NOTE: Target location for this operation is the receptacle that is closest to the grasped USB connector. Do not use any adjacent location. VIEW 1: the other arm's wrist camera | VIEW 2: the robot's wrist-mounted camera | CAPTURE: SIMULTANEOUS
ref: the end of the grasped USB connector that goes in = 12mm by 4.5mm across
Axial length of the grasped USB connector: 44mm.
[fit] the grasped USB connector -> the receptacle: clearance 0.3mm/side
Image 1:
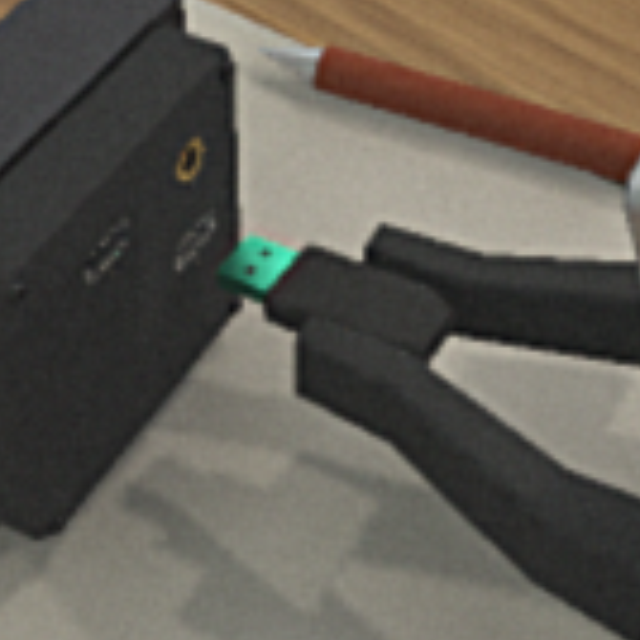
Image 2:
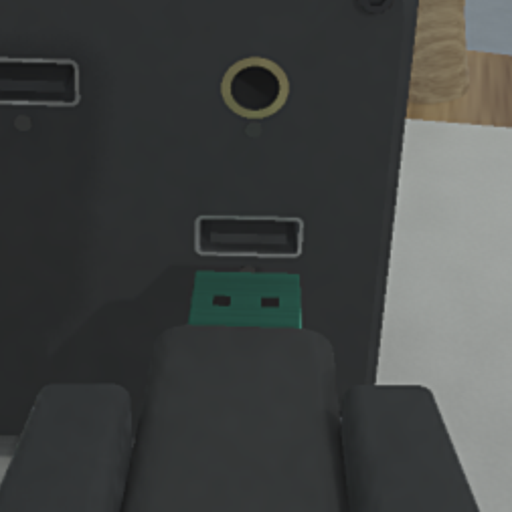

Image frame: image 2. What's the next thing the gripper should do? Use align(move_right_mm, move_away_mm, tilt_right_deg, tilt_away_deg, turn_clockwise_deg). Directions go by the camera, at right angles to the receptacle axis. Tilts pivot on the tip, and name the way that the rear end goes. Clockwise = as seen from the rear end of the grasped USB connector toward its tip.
align(0.3, -1.1, 2, 3, 1)
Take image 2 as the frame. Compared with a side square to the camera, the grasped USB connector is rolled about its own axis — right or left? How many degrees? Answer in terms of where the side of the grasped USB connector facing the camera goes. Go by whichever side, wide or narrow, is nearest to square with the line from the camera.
left, 2°
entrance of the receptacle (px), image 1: [195, 239]
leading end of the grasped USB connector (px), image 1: [233, 260]
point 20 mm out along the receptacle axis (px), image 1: [286, 276]
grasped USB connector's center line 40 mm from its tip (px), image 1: [419, 333]
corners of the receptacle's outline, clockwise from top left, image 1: [211, 210], [212, 229], [178, 269], [177, 250]
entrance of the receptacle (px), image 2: [248, 236]
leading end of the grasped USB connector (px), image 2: [247, 287]
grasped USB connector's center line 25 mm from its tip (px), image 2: [238, 458]
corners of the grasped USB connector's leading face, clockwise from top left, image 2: [195, 269], [299, 272], [298, 305], [195, 302]
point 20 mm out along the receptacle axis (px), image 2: [250, 349]
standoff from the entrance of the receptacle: 8.6 mm
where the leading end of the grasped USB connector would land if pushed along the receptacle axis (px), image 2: [246, 243]
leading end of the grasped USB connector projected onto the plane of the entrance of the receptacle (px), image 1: [194, 244]
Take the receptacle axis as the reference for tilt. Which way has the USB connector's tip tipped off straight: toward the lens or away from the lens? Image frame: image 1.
Away from the lens, by 4°.
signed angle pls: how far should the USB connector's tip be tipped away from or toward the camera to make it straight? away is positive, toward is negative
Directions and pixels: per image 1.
-4°
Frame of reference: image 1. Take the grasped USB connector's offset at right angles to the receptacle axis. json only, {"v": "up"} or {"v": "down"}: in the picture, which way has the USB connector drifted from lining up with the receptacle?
{"v": "down"}
